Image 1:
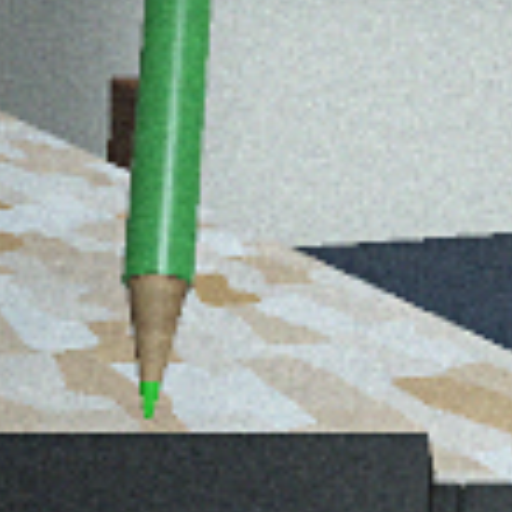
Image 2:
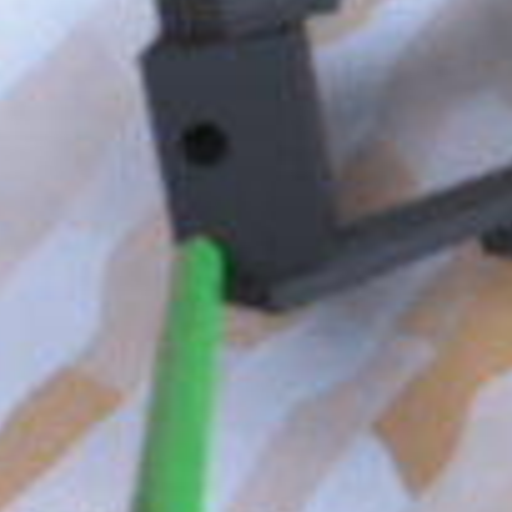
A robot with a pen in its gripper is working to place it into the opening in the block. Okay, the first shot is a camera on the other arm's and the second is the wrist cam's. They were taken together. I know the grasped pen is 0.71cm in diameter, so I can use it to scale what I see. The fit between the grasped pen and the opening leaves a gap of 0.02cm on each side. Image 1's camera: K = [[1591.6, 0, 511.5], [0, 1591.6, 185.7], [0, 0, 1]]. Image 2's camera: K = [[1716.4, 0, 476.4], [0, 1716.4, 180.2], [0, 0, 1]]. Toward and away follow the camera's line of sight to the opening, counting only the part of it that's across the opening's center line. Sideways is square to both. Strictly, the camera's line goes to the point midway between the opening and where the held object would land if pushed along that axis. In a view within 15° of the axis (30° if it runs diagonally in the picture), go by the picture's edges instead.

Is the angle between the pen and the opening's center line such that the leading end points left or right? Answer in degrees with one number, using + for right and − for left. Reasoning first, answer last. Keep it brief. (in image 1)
Leading end at (147, 418)
30 mm back along its center line: (168, 137)
If it were straight, that would be at (177, 147)
The difference has a component of 8.7 px left
At about 9.71 px/mm, that's 8.7 / 9.71 = 0.9 mm
Its rear end leans asin(0.9 / 30) = 2° that way, so its leading end points right
Answer: 2

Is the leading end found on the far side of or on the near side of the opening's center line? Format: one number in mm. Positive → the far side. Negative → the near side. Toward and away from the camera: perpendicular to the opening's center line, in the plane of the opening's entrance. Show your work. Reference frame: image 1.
Image 1: leading end at (147, 418), opening at (272, 485)
Image 2: leading end at (199, 239), opening at (204, 145)
Let g be the gap along the axis, d the offset away from image 1's camera, and s the offset to the right in image 1
s ≈ -12.3 mm
In image 1 it looks 5.9 mm out along the axis: 0.96 g - 0.28 d - 0.01 s = 5.9
In image 2 it looks 13.2 mm out along the axis: 0.24 g + 0.73 d - 0.64 s = 13.2
Solving: g = 7.4 mm, d = 4.9 mm
Answer: 4.9

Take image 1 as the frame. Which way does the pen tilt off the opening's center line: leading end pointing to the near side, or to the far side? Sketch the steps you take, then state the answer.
Leading end at (147, 418)
30 mm back along its center line: (168, 137)
If it were straight, that would be at (177, 147)
The difference has a component of 10.4 px to the near side
At about 4.44 px/mm, that's 10.4 / 4.44 = 2.3 mm
Its rear end leans asin(2.3 / 30) = 4° that way, so its leading end points to the far side
Answer: Far side

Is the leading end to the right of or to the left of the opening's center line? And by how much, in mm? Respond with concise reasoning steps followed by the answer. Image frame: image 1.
Leading end at (147, 418), opening at (272, 485)
Gap along the axis ≈ 7.4 mm
Pushed straight in, it lands at (139, 492)
Its miss has a component of 131.7 px left
Scale that way ≈ 10.73 px/mm
Offset = 131.7 / 10.73 = 12.3 mm
Answer: 12.3 mm left
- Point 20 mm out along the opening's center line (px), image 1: (286, 289)
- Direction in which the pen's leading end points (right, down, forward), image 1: [0.01, 0.93, -0.38]
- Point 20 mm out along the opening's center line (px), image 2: (188, 174)
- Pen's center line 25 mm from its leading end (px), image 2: (193, 287)
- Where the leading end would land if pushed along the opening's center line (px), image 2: (204, 227)
